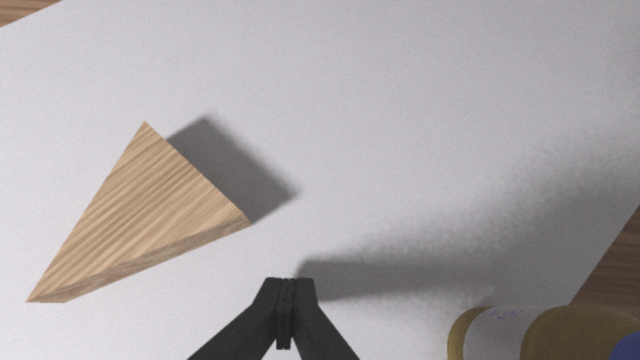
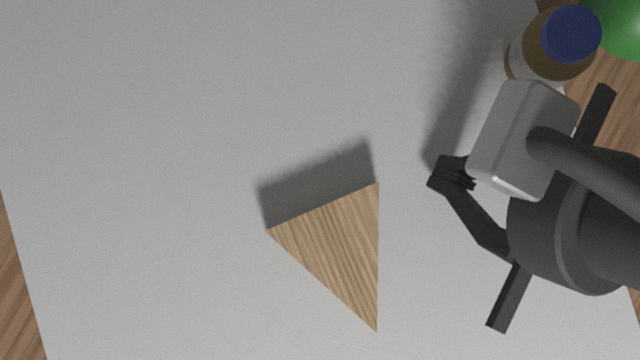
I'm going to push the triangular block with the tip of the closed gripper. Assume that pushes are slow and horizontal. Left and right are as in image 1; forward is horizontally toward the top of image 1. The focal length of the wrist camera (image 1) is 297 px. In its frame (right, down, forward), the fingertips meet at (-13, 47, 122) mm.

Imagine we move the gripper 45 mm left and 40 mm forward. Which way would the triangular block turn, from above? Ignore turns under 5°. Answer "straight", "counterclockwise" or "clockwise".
counterclockwise

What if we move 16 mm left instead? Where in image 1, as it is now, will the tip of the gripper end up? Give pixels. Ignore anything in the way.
(249, 294)
